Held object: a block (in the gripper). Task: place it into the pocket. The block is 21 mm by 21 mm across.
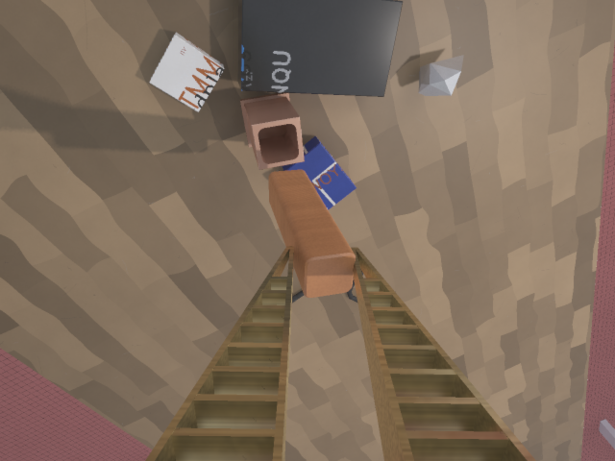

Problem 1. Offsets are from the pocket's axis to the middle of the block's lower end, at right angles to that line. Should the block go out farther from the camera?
No
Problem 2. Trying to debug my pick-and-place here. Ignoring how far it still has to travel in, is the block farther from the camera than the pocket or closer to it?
Farther
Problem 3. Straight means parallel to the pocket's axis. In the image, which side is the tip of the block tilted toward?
Left
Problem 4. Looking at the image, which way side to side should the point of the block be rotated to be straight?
Right
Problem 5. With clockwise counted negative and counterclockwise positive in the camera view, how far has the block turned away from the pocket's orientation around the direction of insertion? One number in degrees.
-8°
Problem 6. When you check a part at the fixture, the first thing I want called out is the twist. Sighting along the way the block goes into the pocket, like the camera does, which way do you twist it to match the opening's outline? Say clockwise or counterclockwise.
counterclockwise
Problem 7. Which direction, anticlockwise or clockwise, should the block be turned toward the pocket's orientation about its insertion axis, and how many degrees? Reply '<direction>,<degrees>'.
anticlockwise,8
